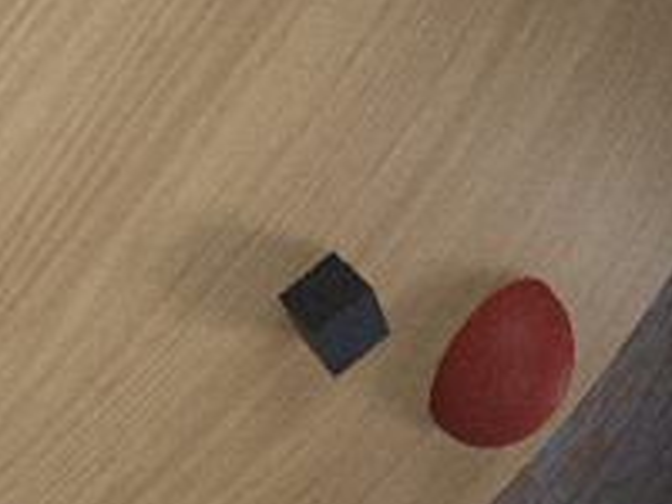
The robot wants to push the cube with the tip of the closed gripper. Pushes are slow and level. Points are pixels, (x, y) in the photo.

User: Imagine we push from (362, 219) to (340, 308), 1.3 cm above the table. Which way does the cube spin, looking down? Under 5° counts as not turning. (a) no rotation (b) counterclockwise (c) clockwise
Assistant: c
